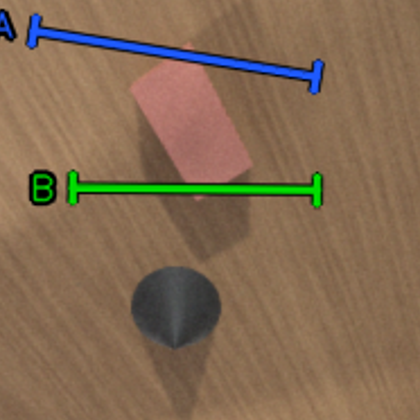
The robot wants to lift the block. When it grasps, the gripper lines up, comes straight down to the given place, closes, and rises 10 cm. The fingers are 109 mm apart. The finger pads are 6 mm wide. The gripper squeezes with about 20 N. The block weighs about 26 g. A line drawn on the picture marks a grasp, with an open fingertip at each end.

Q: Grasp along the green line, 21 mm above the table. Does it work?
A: No.
